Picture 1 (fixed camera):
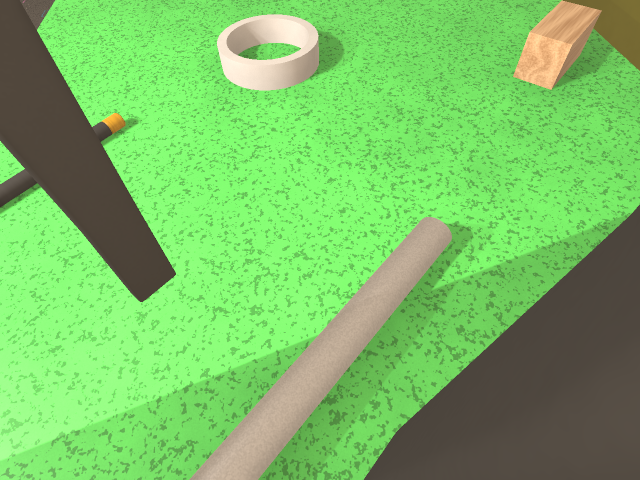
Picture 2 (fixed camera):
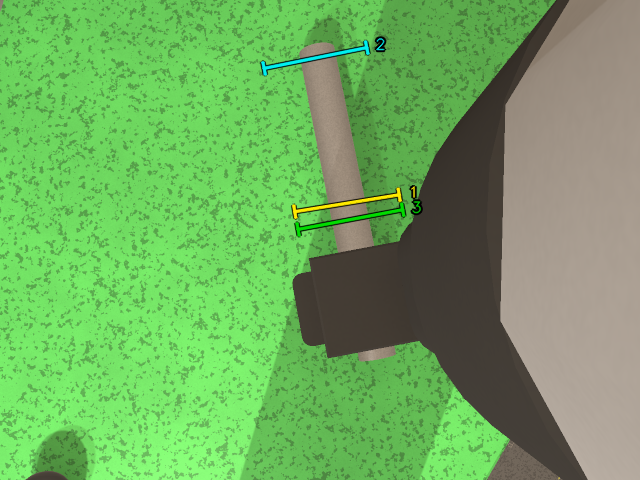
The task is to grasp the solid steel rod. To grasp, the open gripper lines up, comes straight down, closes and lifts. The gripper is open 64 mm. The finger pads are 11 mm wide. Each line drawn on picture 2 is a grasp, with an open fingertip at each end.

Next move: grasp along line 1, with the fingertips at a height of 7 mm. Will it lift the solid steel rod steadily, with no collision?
Yes.
